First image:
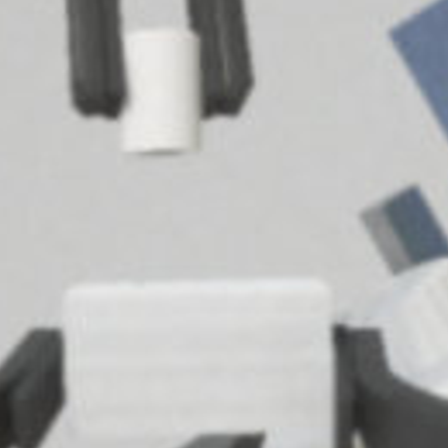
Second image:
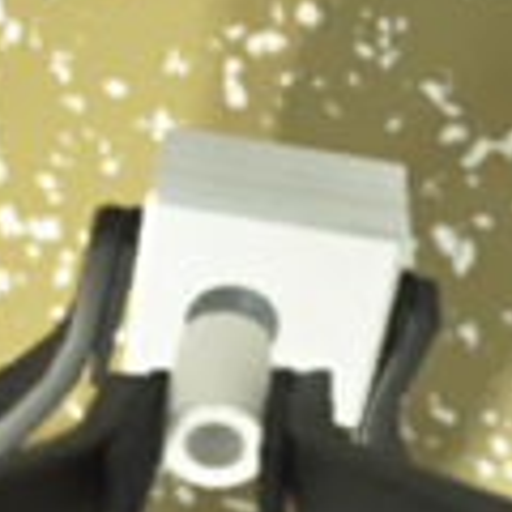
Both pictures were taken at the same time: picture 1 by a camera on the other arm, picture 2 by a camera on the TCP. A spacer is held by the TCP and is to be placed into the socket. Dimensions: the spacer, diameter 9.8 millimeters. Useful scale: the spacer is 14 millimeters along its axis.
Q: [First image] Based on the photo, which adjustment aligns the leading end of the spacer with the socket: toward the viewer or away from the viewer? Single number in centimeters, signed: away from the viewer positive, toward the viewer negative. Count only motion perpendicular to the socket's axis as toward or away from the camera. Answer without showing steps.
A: -0.77
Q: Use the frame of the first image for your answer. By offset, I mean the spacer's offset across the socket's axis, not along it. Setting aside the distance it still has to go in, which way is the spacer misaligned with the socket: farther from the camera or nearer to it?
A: Farther
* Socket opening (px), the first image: (171, 282)
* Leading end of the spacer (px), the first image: (162, 153)
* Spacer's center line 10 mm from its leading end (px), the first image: (160, 73)
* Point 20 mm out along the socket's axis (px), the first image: (168, 111)
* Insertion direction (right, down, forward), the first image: [0.02, 1.00, 0.06]
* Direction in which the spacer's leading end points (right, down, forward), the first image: [0.03, 1.00, 0.06]
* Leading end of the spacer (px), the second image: (224, 353)
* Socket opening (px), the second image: (231, 324)
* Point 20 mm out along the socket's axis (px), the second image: (221, 439)
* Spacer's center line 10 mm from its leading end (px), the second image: (217, 415)
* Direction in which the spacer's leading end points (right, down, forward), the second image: [-0.03, -0.63, 0.78]
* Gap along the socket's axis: 1.59 cm
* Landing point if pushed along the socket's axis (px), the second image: (233, 266)
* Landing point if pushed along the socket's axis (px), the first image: (165, 282)
